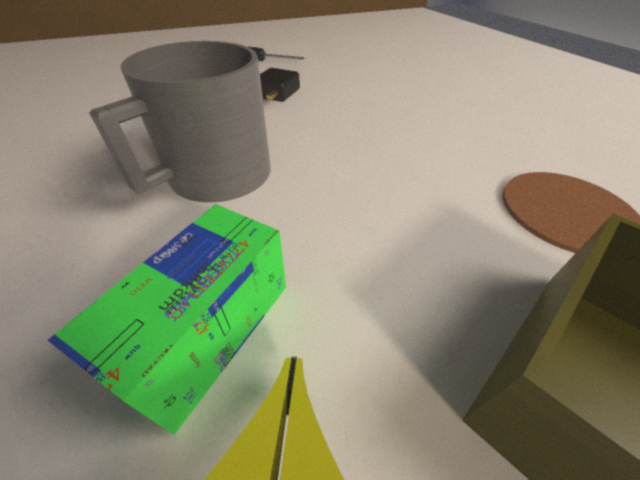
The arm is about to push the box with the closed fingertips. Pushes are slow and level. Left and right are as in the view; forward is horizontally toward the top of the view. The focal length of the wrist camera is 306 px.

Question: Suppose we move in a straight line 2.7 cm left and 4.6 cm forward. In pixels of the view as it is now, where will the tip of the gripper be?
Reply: (248, 280)

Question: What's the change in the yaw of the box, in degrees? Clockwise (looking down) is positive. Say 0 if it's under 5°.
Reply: -13
